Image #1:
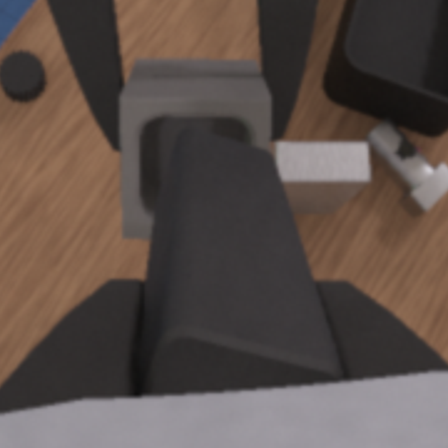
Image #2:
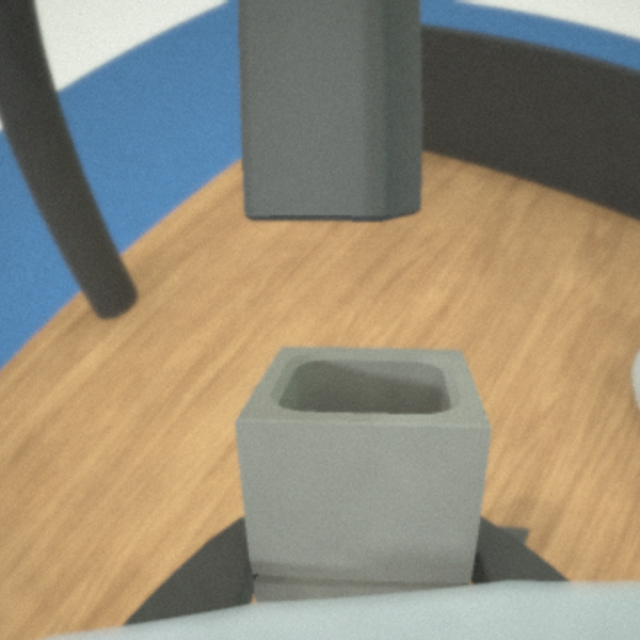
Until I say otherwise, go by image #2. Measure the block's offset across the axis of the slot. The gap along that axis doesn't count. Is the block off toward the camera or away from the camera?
toward the camera
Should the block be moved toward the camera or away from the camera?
away from the camera
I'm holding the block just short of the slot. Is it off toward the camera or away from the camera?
It's off toward the camera.
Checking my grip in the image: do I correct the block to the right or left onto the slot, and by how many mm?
Right, 4.5 mm
